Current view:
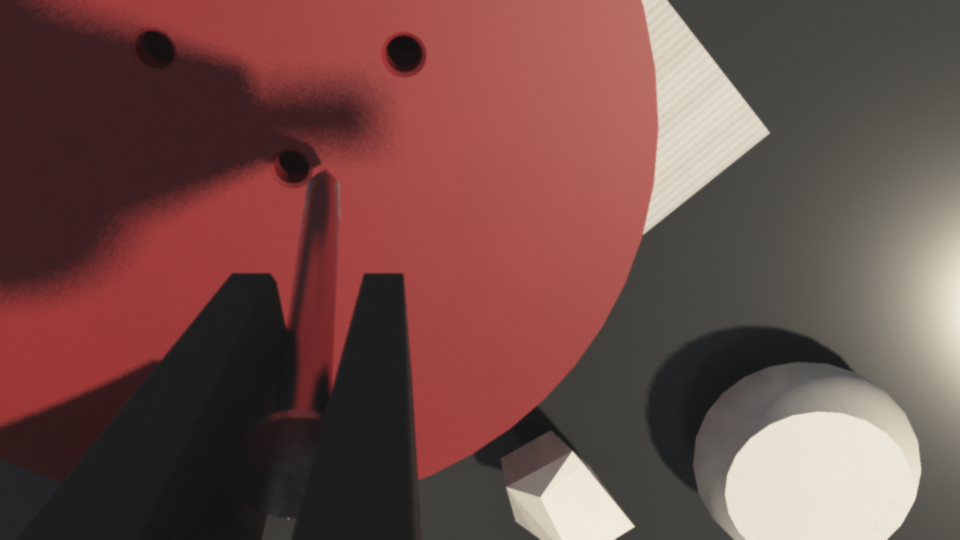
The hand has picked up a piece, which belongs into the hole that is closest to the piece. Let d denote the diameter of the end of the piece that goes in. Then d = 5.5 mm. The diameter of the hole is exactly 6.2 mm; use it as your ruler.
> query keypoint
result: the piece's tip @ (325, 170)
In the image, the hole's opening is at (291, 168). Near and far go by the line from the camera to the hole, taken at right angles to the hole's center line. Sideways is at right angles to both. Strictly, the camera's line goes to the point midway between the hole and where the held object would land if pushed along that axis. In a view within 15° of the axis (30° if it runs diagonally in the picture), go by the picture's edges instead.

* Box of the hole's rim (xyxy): [273, 152, 308, 184]
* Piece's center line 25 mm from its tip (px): (319, 233)
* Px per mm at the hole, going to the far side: 5.2
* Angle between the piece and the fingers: 12 degrees
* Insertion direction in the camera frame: [-0.06, -0.49, 0.87]
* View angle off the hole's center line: 23 degrees
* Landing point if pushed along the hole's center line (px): (327, 164)
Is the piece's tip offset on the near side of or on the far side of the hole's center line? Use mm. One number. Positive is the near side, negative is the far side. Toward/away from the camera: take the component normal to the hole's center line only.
3.3
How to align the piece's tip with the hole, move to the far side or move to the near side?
Far side
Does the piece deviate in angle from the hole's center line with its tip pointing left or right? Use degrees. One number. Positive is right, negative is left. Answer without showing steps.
-4
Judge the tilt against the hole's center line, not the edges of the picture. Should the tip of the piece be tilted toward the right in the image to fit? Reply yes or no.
yes
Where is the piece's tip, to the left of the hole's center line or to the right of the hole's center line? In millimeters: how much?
5.5 mm right
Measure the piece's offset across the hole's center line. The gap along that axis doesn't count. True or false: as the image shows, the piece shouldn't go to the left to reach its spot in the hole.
False
